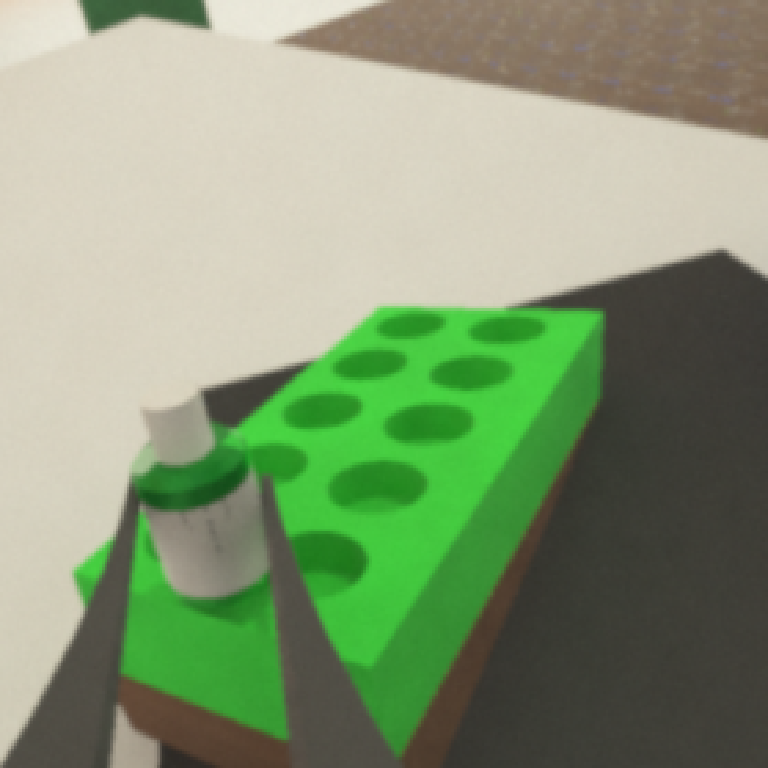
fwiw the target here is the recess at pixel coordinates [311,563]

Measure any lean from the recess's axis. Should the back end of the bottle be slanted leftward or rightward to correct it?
It should be slanted rightward.
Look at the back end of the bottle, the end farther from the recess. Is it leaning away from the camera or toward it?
Toward it
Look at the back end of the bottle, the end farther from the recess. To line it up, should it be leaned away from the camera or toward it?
Away
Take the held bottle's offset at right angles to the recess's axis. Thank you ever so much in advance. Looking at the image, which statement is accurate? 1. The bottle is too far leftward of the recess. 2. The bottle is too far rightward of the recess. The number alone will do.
1
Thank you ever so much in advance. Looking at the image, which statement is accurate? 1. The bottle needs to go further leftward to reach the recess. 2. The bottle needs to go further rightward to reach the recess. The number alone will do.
2
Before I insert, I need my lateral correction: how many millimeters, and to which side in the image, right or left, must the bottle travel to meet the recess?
18.8 mm, right
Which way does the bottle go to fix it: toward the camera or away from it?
Away from the camera, 4.6 mm.
